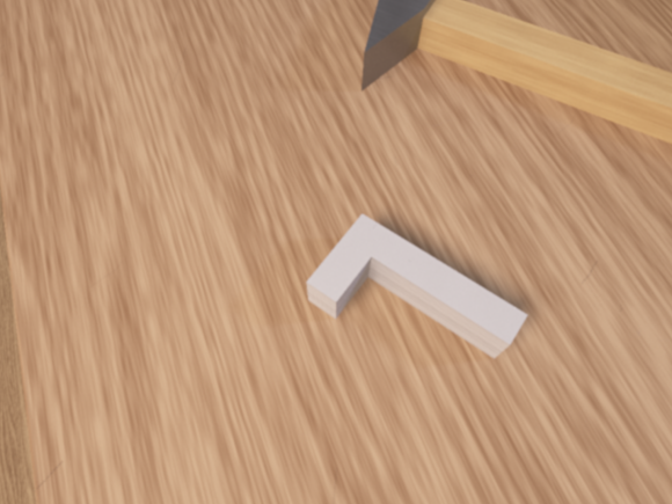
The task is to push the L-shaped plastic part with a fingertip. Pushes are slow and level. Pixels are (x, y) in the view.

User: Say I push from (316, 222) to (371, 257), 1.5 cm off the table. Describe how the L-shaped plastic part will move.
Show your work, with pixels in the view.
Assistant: In the view, it goes mostly right.
The center of mass is at (405, 283).
The push's line passes through the center of mass.
Pushing right, through the center of mass, slides it with almost no turn.
Answer: It slides along with almost no turn.
